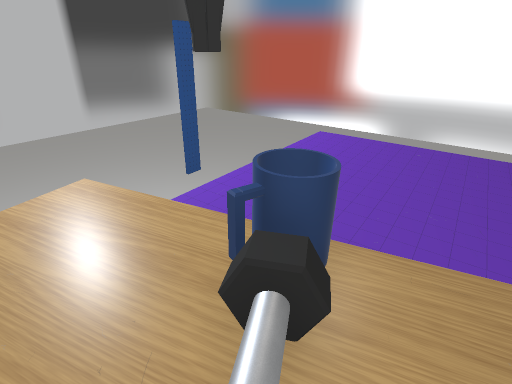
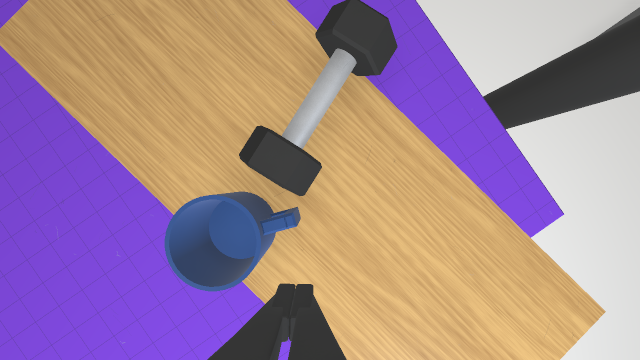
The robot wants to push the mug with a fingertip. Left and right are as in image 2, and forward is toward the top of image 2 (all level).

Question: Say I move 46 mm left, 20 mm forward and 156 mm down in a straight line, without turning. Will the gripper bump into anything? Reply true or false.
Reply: true
